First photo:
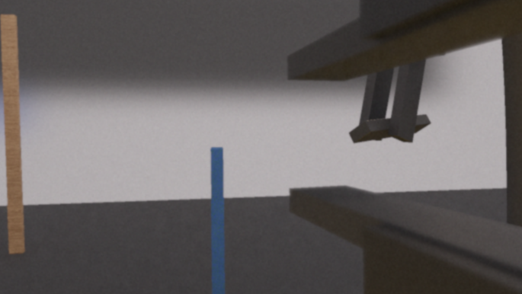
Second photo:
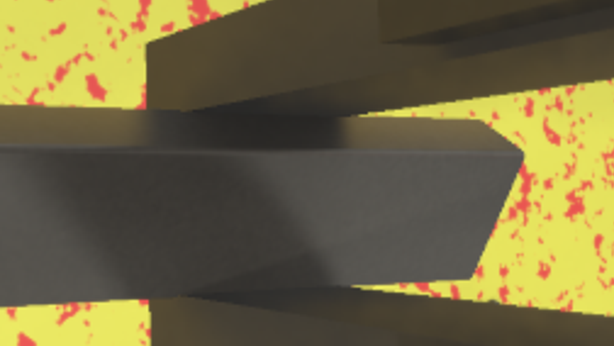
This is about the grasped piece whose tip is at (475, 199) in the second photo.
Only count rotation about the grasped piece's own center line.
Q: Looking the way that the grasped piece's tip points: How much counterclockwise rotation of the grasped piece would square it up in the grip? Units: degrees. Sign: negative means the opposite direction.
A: 31.0
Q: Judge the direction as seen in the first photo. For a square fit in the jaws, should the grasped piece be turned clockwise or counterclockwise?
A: Clockwise
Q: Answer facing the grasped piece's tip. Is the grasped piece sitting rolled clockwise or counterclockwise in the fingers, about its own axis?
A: Counterclockwise
